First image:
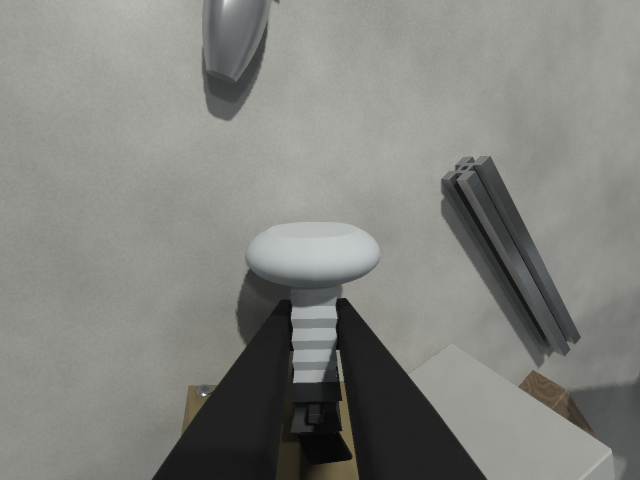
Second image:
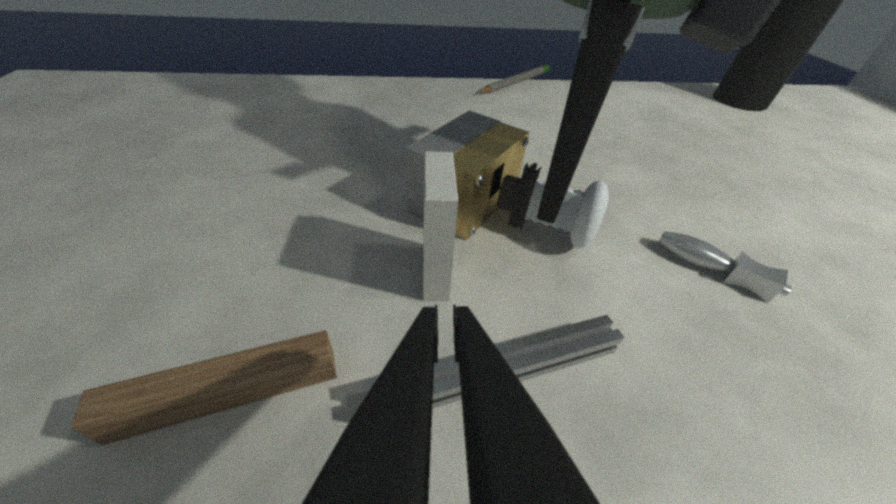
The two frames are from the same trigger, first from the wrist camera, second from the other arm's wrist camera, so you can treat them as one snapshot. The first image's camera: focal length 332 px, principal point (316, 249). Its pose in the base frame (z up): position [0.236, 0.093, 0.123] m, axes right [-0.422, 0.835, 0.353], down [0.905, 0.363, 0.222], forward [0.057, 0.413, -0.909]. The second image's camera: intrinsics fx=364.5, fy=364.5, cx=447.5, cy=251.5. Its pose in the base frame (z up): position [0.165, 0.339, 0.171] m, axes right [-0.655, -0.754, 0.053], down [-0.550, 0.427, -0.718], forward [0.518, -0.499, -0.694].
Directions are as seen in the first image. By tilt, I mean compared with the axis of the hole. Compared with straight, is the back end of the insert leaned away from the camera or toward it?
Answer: Toward the camera
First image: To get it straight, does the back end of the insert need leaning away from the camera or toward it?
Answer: Away from the camera
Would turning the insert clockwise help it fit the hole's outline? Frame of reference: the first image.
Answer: No.
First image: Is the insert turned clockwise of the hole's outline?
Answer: Yes.
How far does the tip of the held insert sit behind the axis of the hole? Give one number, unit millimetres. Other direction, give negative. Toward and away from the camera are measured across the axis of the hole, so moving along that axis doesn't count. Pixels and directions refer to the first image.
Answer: 5
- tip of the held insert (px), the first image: (315, 412)
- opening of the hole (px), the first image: (319, 435)
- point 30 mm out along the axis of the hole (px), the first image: (337, 357)
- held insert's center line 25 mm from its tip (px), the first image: (314, 350)
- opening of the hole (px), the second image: (496, 180)
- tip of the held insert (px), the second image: (501, 190)
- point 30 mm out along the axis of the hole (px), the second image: (536, 196)
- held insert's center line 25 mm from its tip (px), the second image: (536, 200)
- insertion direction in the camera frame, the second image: [-0.82, -0.43, 0.38]
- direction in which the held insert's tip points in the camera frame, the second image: [-0.93, -0.30, 0.22]
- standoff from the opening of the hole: 4 mm
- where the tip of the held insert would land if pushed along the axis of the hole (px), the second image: (495, 188)
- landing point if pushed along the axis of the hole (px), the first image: (313, 423)
